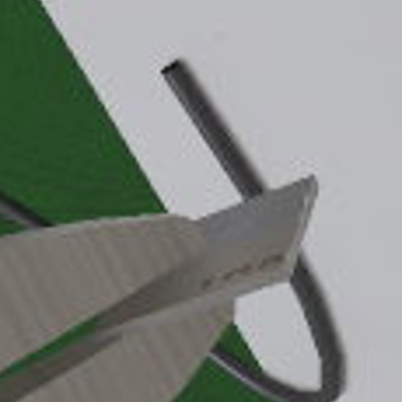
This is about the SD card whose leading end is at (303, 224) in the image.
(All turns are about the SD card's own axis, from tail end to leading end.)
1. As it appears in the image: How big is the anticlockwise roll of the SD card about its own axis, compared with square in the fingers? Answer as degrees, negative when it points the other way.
12

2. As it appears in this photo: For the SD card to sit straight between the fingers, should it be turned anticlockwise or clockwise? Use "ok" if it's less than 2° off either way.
clockwise

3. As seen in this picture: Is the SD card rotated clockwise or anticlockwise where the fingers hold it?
anticlockwise

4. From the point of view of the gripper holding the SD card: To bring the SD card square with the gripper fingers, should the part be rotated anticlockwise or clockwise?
anticlockwise
